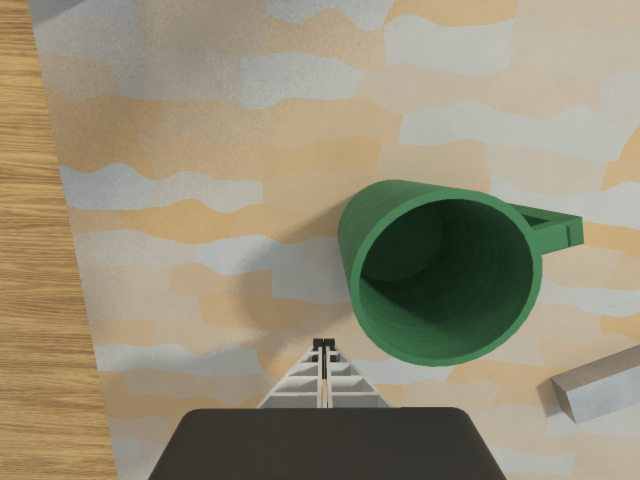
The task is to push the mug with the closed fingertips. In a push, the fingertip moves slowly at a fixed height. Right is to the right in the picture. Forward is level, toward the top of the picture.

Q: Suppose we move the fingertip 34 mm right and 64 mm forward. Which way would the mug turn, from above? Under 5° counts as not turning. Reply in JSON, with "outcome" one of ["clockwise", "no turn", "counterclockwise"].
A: {"outcome": "clockwise"}

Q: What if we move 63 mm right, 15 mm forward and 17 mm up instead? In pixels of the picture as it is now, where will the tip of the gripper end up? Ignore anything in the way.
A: [442, 342]

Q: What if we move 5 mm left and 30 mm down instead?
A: [316, 320]

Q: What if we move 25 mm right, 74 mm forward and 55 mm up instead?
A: [396, 261]

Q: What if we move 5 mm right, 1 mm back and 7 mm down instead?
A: [332, 342]
